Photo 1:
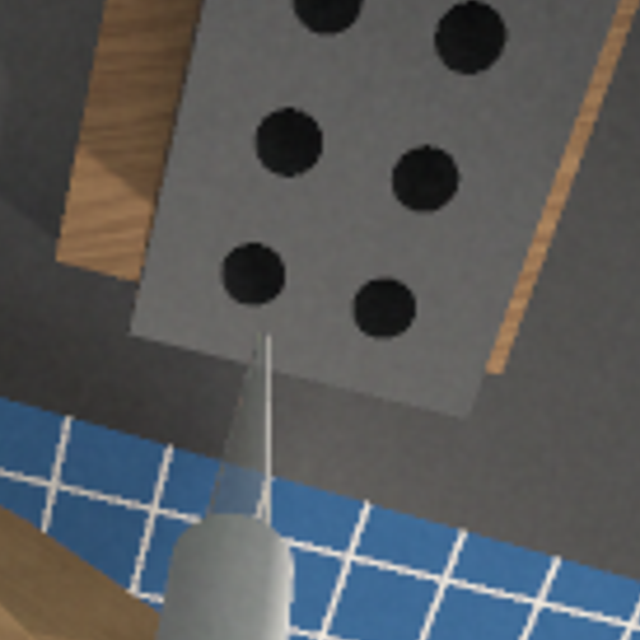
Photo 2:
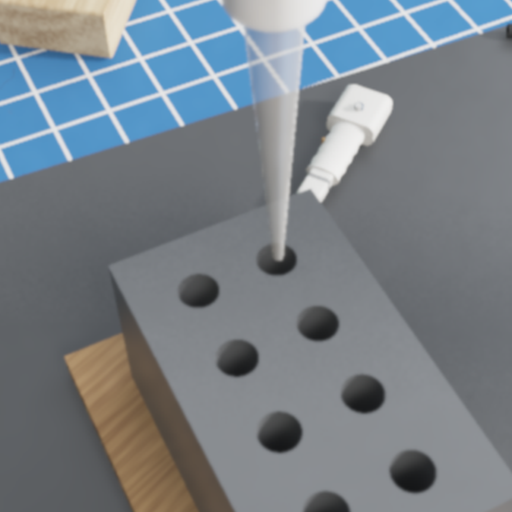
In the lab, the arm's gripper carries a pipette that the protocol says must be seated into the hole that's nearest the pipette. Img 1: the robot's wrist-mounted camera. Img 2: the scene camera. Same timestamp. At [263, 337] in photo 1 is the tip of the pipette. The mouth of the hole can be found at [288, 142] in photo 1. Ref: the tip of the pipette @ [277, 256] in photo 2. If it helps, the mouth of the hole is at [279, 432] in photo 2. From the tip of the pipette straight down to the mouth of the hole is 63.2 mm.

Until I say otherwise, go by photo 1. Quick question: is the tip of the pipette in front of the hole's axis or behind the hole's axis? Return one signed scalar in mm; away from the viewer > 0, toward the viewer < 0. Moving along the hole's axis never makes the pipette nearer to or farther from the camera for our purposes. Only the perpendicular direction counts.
0.3

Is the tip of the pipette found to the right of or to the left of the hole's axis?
Left

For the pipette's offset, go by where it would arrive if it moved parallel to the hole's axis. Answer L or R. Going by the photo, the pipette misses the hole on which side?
L

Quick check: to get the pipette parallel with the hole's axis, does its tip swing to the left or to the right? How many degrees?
Left, 2°

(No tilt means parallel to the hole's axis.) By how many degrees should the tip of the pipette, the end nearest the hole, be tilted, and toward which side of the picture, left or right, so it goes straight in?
2° to the left
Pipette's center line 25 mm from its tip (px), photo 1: [249, 439]
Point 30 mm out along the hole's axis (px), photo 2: [282, 358]
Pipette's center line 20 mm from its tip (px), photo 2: [276, 173]
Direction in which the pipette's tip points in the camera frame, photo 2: [0.01, 0.56, 0.83]
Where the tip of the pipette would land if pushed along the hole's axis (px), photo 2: [272, 438]
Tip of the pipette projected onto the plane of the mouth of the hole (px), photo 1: [274, 143]

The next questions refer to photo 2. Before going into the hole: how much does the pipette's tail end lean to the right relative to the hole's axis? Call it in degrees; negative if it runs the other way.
-1

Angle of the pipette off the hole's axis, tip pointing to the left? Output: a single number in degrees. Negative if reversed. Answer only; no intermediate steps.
-1

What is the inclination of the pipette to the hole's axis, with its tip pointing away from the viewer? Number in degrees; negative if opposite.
1
